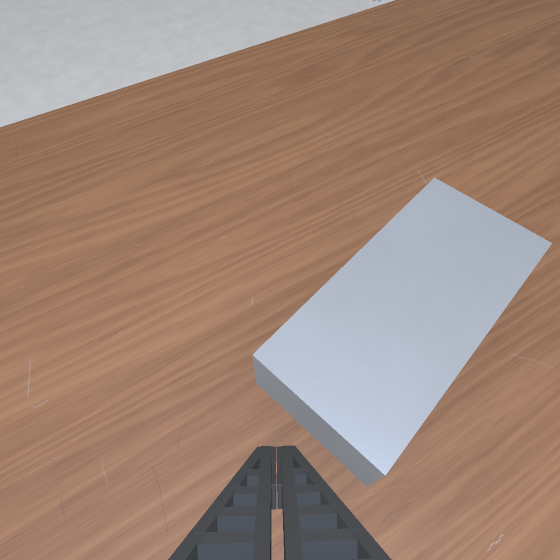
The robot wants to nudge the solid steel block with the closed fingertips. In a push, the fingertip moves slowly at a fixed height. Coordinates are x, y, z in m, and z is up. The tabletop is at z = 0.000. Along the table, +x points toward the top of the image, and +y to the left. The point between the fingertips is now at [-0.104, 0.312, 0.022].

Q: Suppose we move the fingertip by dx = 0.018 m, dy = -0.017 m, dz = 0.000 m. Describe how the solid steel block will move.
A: It slides along with almost no turn.

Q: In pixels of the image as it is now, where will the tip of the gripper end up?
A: [328, 396]

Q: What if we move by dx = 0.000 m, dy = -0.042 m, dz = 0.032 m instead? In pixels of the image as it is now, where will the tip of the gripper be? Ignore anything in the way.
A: [458, 433]
